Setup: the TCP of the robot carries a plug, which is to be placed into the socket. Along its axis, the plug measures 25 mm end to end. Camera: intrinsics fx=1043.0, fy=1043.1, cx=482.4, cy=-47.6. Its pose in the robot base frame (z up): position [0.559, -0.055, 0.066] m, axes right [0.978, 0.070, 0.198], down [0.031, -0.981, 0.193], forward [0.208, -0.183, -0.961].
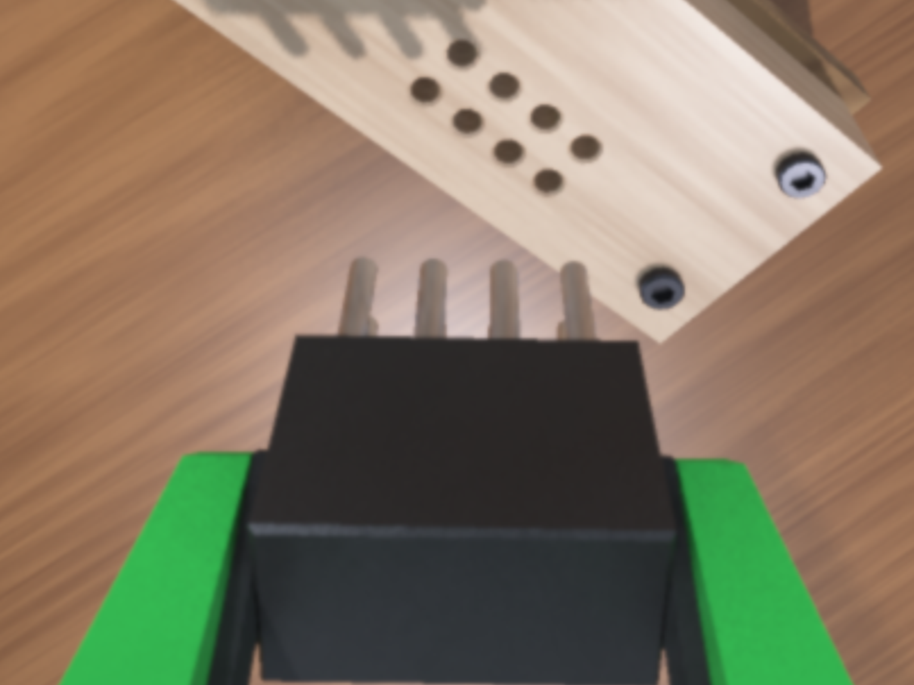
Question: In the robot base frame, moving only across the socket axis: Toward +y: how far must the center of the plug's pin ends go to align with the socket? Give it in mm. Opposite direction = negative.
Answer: +1.3
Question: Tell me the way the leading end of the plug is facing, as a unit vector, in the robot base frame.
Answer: [0.19, 0.17, -0.97]
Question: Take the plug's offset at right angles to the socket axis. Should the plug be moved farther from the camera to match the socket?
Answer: No
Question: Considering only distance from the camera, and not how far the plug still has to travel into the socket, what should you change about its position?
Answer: Move it closer to the camera
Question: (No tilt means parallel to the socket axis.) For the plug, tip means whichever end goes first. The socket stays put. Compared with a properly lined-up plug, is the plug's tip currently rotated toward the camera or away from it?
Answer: The tip is rotated 4° away from the camera.
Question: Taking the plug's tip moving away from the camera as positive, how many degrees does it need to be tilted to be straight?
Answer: -4°
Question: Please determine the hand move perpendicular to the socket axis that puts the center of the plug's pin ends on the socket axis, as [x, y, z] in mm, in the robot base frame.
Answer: [3.0, 1.3, 0.9]
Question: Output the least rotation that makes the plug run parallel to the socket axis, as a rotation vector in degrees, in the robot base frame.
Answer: [4, 0, 1]
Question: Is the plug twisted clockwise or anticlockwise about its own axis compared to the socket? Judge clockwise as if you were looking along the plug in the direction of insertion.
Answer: Anticlockwise
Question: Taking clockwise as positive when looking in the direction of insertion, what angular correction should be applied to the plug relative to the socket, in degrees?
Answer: 40°
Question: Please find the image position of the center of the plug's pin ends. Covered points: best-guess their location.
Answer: (468, 299)
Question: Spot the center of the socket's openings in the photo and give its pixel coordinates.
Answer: (506, 120)
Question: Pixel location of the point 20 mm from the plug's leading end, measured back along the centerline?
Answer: (462, 536)
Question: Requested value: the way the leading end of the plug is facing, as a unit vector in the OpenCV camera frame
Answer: [0.00, -0.35, 0.94]
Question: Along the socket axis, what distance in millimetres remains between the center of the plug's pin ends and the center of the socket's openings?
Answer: 21.6 mm
